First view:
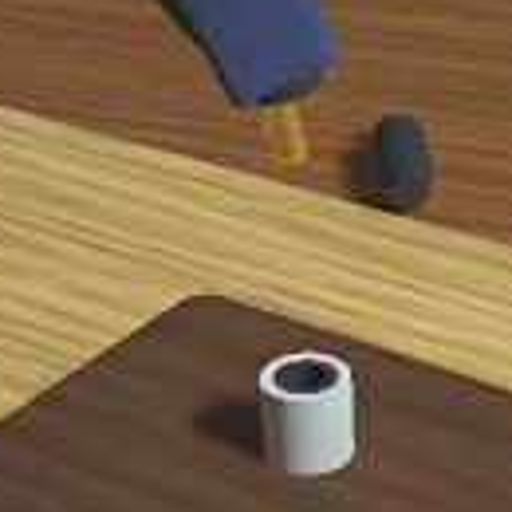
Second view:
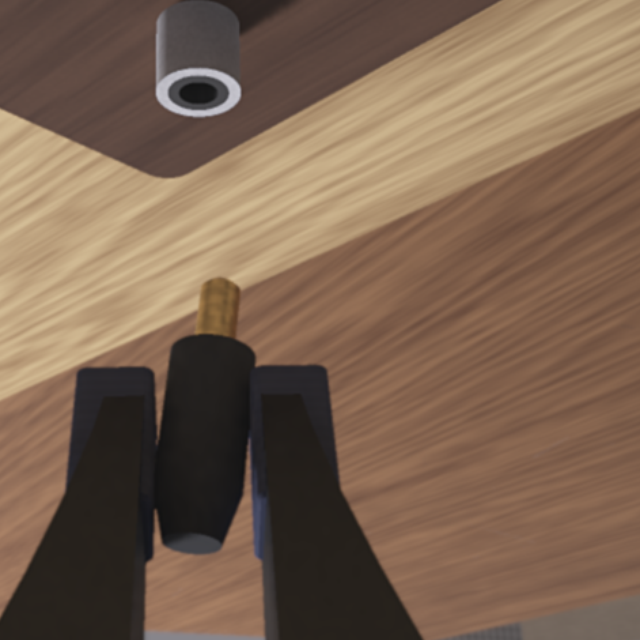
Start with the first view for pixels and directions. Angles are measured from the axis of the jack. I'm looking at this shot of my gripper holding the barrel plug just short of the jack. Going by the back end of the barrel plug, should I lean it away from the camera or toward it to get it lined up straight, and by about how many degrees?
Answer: Away from the camera, 7°
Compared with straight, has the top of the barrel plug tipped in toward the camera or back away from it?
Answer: It has tipped 7 degrees in toward the camera.
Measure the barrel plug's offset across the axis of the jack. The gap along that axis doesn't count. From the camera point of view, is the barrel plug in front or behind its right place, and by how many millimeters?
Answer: Behind, 2.9 mm
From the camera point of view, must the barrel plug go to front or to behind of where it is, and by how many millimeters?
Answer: To front, 2.9 mm
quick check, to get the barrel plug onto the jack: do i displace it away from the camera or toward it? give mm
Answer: toward the camera, 2.9 mm
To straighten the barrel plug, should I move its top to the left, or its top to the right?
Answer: Top to the right
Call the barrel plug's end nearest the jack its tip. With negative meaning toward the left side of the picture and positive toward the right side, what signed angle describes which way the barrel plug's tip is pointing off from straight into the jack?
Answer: +7°
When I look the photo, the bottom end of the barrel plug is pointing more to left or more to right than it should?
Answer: right
